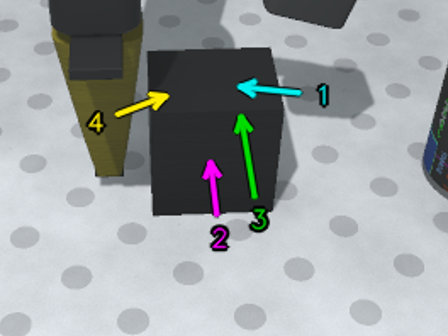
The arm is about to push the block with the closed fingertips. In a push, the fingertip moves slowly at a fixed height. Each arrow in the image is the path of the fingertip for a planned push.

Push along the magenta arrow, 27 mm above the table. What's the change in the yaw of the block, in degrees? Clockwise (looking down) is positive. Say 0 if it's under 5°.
0
